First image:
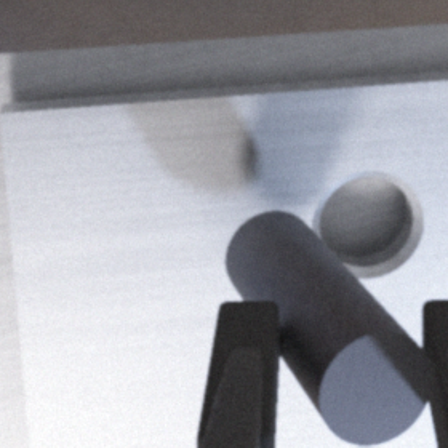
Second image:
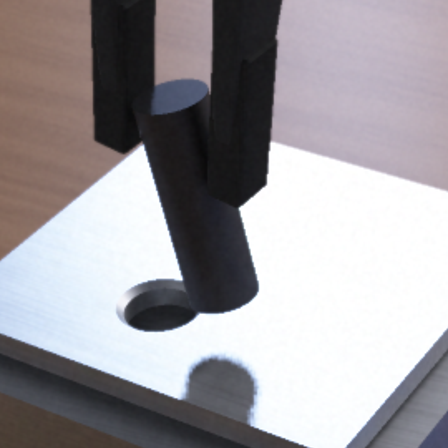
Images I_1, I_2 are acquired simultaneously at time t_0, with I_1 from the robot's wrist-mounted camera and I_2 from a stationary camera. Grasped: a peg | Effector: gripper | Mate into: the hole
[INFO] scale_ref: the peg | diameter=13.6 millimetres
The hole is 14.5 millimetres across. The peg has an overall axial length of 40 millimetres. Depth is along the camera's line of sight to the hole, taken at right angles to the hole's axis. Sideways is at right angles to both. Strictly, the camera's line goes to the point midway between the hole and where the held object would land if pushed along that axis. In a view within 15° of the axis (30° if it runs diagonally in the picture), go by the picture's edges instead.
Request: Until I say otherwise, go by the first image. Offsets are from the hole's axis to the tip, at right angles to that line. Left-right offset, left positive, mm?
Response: 14.8 mm
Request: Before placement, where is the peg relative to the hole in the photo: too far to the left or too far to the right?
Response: It's too far to the left.
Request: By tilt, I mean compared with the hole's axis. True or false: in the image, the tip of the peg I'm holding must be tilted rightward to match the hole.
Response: True
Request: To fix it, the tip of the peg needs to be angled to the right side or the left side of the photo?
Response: It needs to be angled to the right side.
